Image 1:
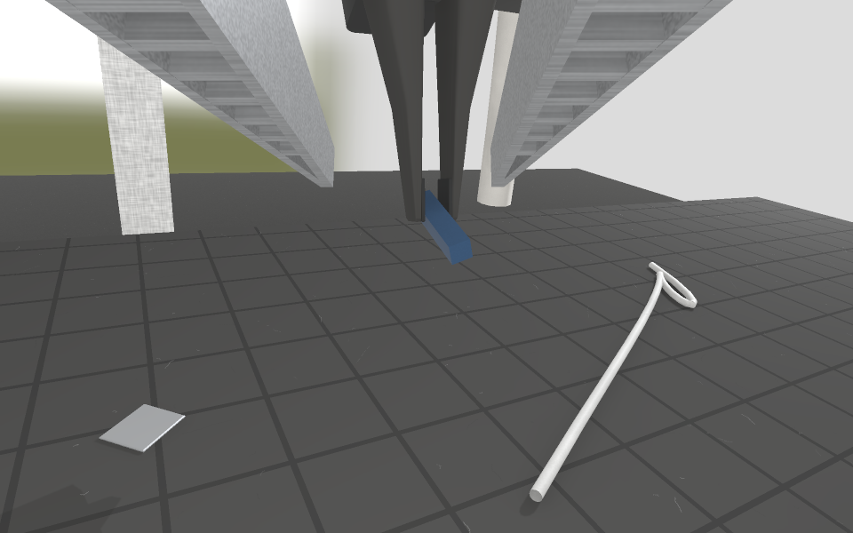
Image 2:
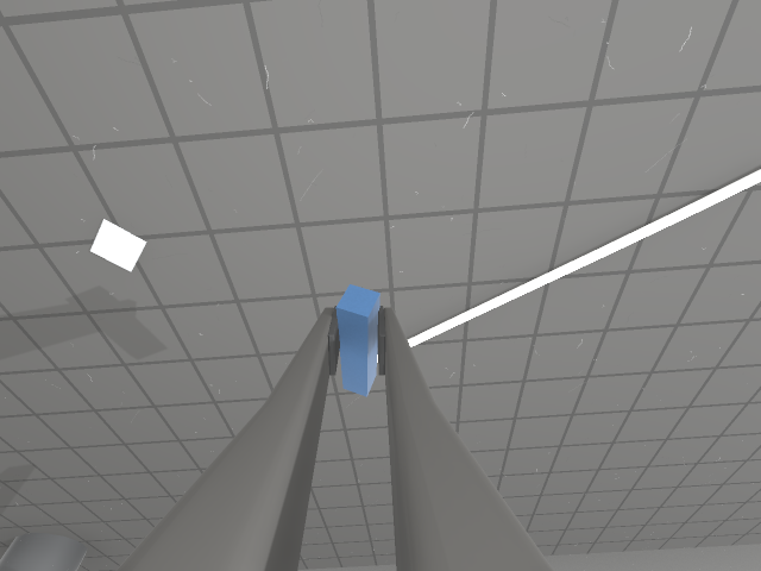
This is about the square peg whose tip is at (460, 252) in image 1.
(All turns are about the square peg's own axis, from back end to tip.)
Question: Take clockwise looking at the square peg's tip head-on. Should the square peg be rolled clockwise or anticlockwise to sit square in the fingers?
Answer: Clockwise
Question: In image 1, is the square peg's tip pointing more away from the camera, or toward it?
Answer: Toward
